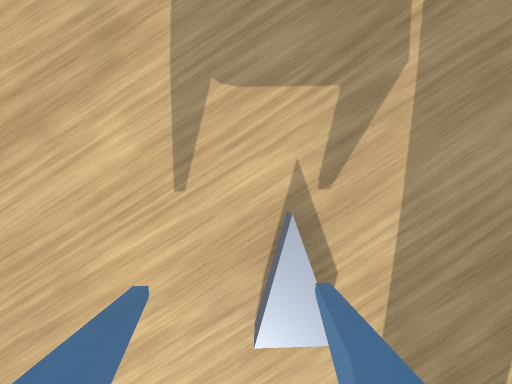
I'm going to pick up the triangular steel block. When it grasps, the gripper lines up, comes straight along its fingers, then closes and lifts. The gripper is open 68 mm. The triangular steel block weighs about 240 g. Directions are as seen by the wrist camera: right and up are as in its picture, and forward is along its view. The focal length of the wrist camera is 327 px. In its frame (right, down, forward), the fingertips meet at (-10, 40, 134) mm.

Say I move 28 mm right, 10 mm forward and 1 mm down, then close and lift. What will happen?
The fingers miss it, and close on air.

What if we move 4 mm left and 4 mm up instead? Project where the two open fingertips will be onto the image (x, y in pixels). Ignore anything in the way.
(138, 281) and (304, 278)
